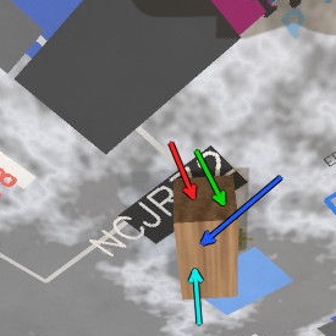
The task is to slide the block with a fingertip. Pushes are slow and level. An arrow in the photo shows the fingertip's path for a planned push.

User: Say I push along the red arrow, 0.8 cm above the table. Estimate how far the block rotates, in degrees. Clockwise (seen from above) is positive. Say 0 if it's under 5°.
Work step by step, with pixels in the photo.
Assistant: The push goes from (171, 143) to (193, 196).
In the photo, it goes mostly down.
The center of mass is at (206, 240). Projected to the push's height, it's at (205, 228).
The push's line passes through the center of mass.
Pushing down, through the center of mass, slides it with almost no turn.
Answer: 0
